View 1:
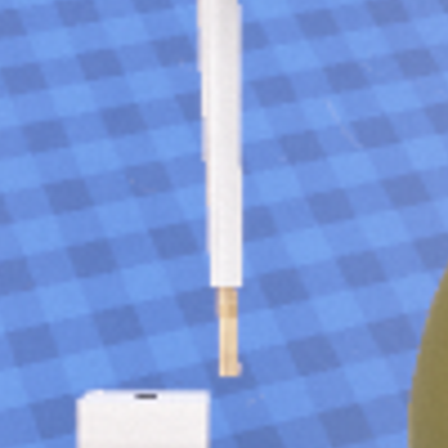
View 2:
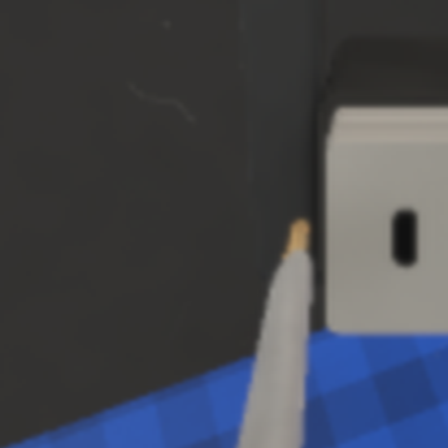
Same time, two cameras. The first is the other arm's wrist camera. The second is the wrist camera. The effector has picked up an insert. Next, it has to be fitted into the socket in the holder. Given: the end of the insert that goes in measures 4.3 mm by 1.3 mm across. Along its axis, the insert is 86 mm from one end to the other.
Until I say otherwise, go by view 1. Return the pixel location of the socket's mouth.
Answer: (145, 396)

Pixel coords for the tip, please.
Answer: (229, 375)

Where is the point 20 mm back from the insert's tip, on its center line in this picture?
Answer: (224, 194)

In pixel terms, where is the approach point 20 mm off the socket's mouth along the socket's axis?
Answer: (145, 216)

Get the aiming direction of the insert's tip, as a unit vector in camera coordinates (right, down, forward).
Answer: [0.03, 0.99, 0.11]

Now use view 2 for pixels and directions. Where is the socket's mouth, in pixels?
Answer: (405, 238)

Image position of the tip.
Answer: (296, 243)

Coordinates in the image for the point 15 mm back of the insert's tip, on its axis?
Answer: (285, 322)

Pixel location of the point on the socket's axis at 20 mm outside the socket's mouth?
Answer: (403, 344)

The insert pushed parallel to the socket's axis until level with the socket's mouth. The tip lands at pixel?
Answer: (298, 233)

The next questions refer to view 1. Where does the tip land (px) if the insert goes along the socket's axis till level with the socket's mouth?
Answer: (229, 397)

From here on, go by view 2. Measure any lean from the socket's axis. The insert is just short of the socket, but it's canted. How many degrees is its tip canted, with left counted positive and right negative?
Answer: +2.1°

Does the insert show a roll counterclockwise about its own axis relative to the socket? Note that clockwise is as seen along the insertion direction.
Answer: No
